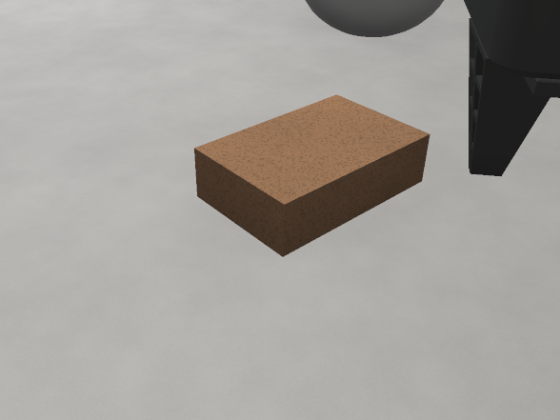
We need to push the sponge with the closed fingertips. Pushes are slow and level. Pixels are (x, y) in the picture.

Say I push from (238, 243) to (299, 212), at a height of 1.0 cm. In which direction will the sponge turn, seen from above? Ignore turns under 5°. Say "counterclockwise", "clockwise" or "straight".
counterclockwise
